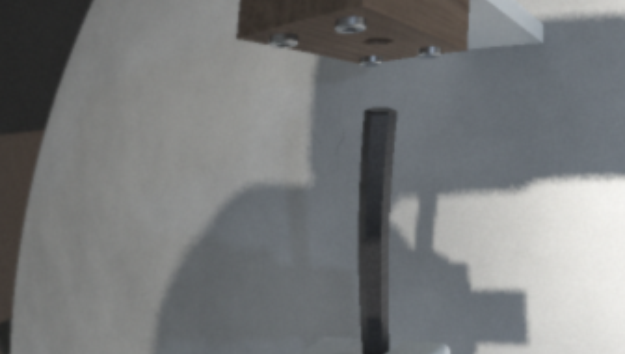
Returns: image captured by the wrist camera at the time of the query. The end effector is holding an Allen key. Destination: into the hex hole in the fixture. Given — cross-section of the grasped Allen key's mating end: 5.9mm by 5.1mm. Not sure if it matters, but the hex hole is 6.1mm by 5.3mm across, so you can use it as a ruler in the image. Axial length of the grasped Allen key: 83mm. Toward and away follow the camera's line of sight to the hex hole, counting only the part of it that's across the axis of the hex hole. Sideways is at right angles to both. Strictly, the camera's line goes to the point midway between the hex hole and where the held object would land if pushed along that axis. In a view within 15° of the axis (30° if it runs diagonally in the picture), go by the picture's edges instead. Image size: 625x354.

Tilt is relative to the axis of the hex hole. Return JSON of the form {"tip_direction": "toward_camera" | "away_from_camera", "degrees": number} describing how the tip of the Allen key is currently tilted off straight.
{"tip_direction": "toward_camera", "degrees": 16}
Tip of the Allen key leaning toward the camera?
Yes
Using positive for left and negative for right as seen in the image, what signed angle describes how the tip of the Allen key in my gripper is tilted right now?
-5°
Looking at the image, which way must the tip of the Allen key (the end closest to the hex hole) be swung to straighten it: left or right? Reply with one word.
left
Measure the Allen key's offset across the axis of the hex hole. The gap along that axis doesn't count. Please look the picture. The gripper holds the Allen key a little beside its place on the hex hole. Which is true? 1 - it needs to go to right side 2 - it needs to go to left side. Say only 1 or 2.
2
